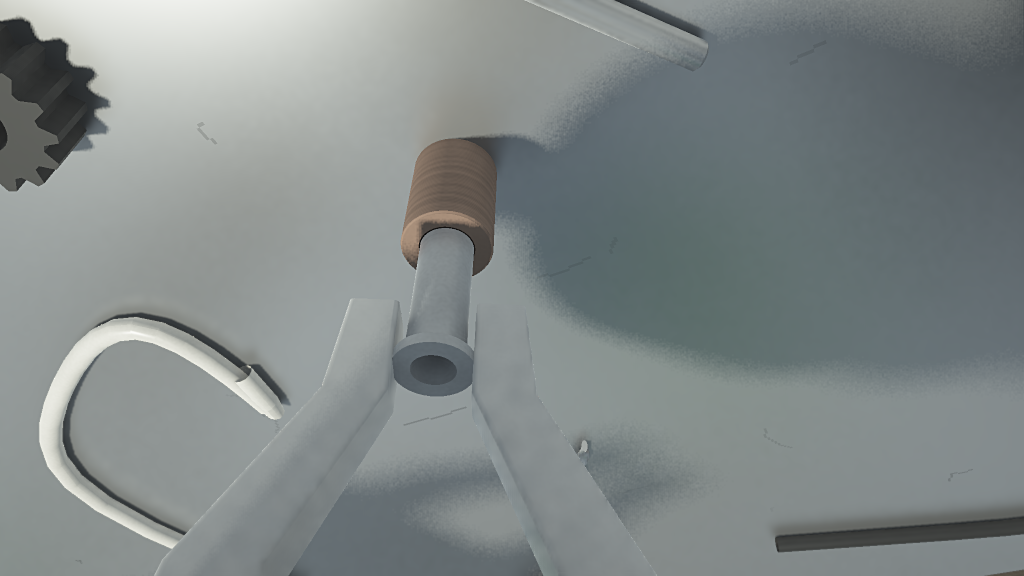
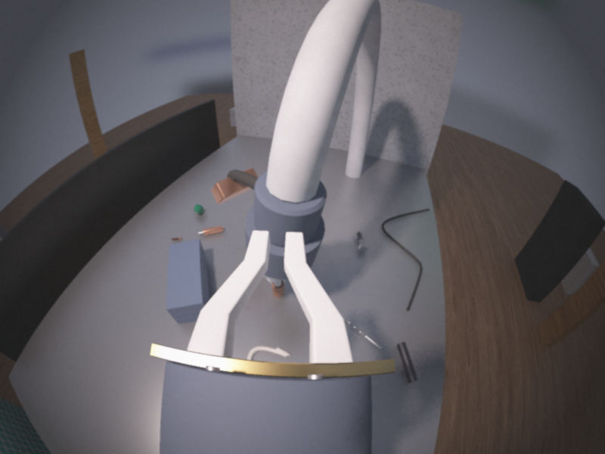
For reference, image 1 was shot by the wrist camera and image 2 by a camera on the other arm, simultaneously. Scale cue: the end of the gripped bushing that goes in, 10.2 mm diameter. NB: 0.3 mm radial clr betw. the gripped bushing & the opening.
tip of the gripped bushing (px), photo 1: (447, 248)
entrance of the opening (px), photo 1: (447, 248)
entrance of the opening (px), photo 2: (277, 283)
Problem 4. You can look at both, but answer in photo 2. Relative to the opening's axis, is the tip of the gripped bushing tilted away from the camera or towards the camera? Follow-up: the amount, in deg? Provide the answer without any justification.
0°
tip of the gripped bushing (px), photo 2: (277, 283)
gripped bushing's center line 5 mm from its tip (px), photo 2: (277, 281)
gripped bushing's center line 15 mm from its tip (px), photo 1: (440, 305)
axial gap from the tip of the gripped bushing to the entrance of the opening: 0.2 mm
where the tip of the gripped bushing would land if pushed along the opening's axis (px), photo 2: (277, 283)
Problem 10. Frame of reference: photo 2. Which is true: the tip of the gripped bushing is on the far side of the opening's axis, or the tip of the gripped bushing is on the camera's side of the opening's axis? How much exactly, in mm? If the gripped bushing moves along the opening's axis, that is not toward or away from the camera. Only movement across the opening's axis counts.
0.1 mm to the far side
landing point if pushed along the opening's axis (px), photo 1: (447, 248)
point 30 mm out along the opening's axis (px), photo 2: (276, 270)
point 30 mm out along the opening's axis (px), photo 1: (432, 372)
